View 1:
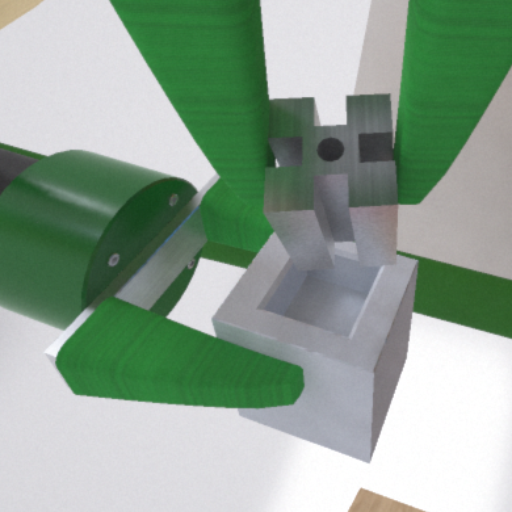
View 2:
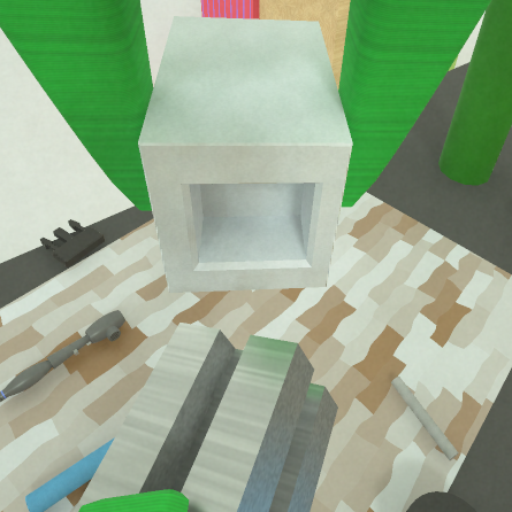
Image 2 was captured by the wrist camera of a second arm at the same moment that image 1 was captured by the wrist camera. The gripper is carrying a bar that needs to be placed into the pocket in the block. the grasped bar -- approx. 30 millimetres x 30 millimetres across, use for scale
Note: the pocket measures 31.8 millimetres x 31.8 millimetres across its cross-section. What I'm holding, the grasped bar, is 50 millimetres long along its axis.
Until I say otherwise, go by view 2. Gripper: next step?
Tilt the bar's rear end 24° right and 6° closer to the camera, pivoting on its tip. Turn it 23° clockwise, as seen from its rear end. Move the bar 1.2 mm left and 8.4 mm closer to the camera. Then guide it straight in.

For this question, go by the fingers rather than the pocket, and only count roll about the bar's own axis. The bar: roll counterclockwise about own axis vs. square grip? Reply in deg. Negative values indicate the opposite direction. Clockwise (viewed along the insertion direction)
1
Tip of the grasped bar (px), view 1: (346, 221)
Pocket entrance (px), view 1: (324, 284)
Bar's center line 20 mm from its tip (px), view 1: (341, 197)
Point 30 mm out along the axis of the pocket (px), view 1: (321, 227)
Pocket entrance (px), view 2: (253, 230)
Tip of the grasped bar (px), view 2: (260, 365)
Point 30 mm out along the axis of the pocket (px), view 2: (254, 330)
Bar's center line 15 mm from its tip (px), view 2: (233, 434)
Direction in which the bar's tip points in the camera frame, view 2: [0.32, -0.68, 0.66]
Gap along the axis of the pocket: 34.2 mm
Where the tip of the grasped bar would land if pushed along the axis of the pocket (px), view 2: (258, 249)
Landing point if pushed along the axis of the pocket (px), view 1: (347, 288)
